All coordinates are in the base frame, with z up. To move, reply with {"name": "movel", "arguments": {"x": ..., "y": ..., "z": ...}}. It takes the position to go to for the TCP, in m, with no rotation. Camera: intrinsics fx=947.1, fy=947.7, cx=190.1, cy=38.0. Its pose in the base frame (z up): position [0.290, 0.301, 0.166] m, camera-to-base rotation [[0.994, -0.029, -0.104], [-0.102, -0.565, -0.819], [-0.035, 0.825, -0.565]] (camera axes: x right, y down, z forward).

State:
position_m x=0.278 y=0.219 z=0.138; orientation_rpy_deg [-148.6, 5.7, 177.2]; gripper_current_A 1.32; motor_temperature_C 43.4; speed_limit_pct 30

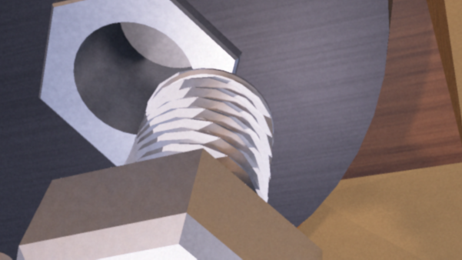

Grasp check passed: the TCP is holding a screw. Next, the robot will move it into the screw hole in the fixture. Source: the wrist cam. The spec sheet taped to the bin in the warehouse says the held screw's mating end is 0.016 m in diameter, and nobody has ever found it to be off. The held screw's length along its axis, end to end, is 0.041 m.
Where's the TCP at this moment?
x=0.278 y=0.219 z=0.138
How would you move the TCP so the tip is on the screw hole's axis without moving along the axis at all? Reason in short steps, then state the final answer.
Now at x=0.278 y=0.219 z=0.138
Move by x=-0.012 y=-0.001 z=-0.002
x: 0.278 - 0.012 = 0.266
y: 0.219 - 0.001 = 0.218
z: 0.138 - 0.002 = 0.136
So: {"name": "movel", "arguments": {"x": 0.266, "y": 0.218, "z": 0.136}}
